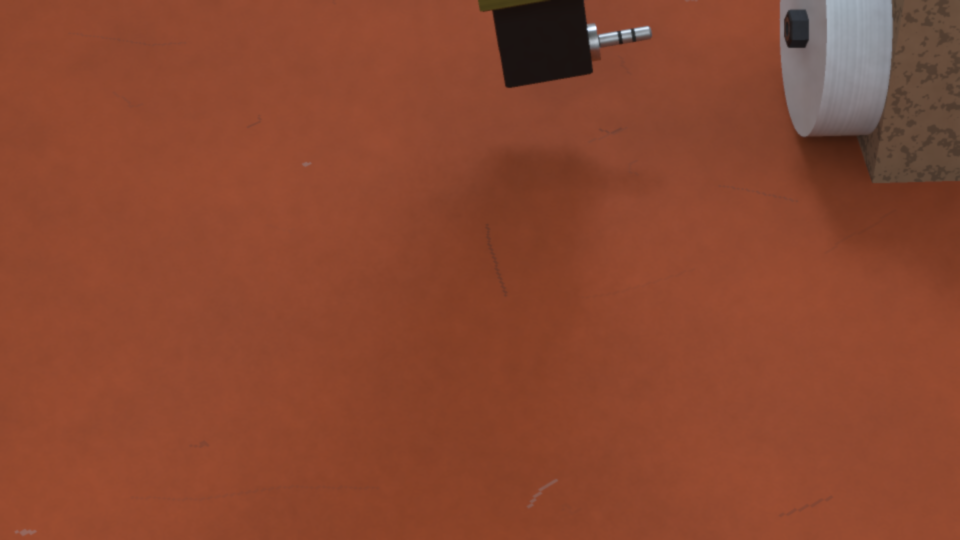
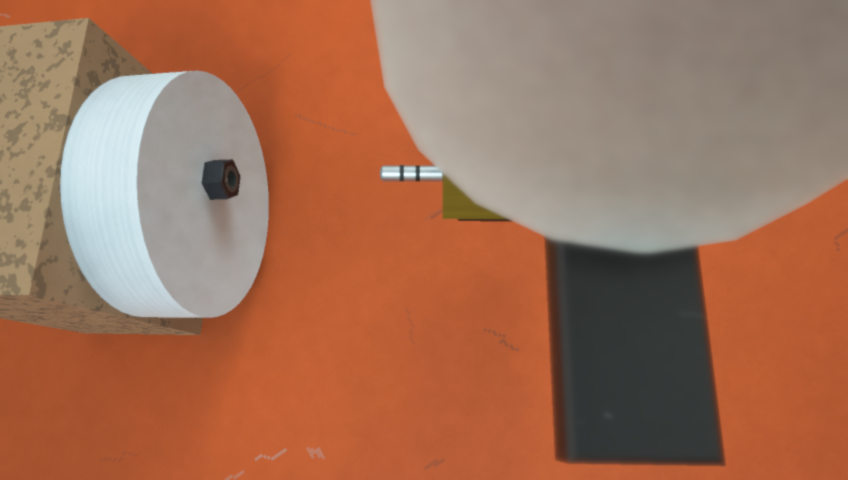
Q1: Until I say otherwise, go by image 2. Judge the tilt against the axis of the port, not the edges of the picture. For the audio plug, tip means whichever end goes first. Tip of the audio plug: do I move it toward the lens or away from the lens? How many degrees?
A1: Away from the lens, 9°

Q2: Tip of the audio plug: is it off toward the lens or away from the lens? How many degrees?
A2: Toward the lens, 9°

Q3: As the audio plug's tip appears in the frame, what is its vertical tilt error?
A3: Tip tilted up
